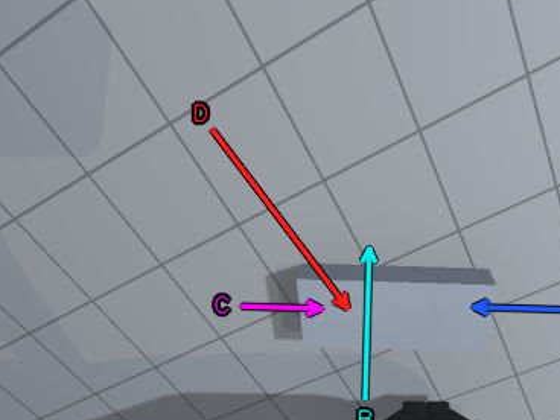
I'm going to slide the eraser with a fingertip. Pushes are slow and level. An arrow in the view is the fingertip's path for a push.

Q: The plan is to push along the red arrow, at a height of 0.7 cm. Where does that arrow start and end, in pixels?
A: From [212, 130] to [347, 307]

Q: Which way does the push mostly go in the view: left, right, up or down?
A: down

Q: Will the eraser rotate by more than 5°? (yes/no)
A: yes
